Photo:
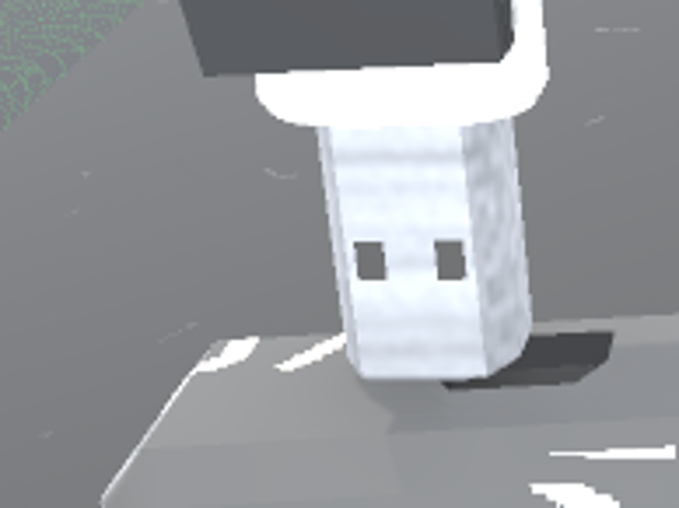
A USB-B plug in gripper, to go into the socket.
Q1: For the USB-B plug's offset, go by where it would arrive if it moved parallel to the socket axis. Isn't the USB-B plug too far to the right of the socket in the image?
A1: No

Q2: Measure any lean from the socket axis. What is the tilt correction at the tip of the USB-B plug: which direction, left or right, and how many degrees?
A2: Right, 2°

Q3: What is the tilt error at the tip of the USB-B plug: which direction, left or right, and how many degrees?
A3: Left, 2°
